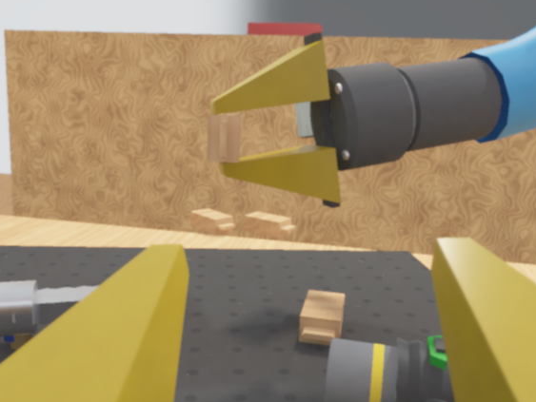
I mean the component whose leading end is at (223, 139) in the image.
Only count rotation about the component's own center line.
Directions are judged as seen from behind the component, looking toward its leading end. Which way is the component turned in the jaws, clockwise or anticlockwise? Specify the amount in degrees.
10° anticlockwise
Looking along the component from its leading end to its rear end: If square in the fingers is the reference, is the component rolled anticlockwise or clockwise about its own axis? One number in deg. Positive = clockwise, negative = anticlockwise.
+10
